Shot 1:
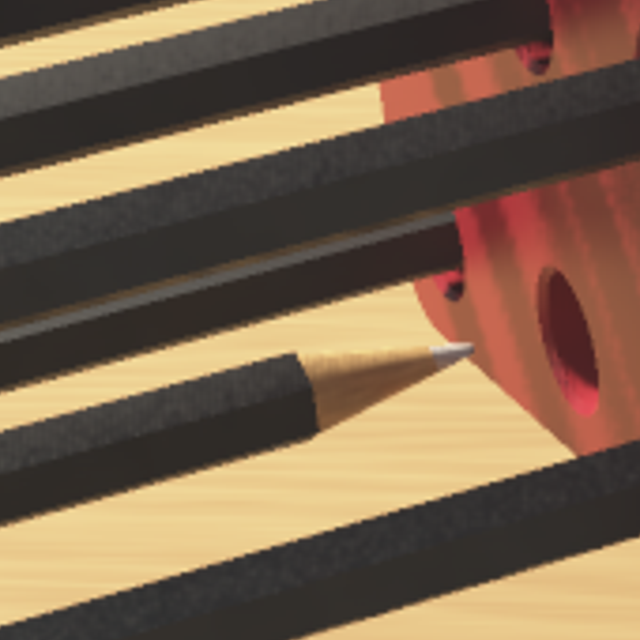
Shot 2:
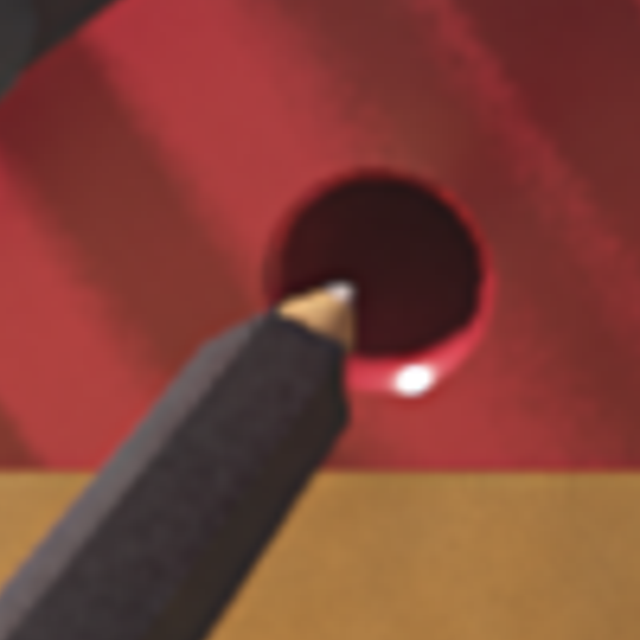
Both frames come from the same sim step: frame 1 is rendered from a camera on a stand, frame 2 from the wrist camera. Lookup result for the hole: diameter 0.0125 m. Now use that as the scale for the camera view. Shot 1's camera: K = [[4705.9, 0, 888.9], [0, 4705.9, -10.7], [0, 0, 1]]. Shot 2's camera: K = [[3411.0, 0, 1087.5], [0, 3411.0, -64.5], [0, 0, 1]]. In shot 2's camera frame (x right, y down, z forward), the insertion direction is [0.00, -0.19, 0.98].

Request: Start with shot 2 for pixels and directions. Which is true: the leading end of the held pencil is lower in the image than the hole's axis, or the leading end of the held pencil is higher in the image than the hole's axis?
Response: Higher
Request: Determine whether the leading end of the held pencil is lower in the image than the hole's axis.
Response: No
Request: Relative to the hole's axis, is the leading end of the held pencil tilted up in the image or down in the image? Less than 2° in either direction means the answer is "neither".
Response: neither
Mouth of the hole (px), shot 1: (567, 340)
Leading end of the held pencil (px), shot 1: (473, 348)
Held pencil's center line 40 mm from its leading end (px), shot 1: (36, 469)
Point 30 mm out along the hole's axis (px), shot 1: (248, 430)
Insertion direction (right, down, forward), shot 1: [0.89, -0.23, 0.39]
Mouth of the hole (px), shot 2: (378, 279)
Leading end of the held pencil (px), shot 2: (343, 295)
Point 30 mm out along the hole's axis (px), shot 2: (258, 448)
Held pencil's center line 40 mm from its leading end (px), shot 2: (155, 549)
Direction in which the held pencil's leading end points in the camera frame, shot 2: [0.00, -0.19, 0.98]
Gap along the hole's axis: 8.8 mm
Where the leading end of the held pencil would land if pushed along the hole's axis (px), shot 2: (375, 252)
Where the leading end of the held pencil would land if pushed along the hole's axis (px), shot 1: (564, 323)
